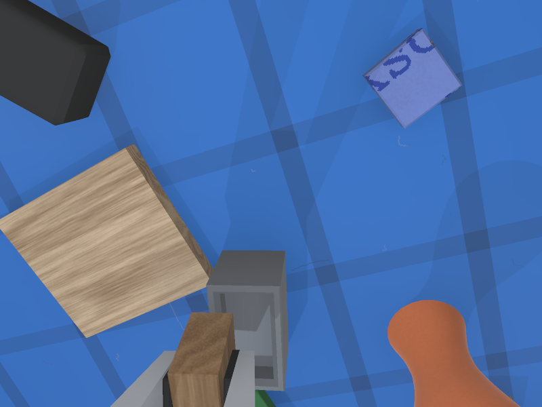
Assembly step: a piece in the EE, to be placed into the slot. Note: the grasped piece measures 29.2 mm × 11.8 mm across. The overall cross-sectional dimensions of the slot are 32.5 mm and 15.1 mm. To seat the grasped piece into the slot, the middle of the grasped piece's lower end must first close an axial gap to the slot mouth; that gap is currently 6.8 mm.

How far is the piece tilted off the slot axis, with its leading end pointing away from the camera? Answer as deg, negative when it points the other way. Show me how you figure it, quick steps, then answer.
Leading end at (216, 352)
10 mm back along its center line: (209, 379)
If it were straight, that would be at (207, 378)
The difference has a component of 0.6 px away from the camera
At about 2.79 px/mm, that's 0.6 / 2.79 = 0.2 mm
Its rear end leans asin(0.2 / 10) = 1° that way, so its leading end points towards the camera
Answer: -1
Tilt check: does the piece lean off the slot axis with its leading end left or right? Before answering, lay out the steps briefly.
Leading end at (216, 352)
10 mm back along its center line: (209, 379)
If it were straight, that would be at (207, 378)
The difference has a component of 1.6 px right
At about 3.68 px/mm, that's 1.6 / 3.68 = 0.4 mm
Its rear end leans asin(0.4 / 10) = 2° that way, so its leading end points left
Answer: left
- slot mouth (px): (247, 341)
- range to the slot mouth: 12.7 cm
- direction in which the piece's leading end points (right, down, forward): [0.07, -0.37, 0.93]
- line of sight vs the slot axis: 41°
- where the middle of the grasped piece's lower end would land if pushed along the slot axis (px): (221, 336)
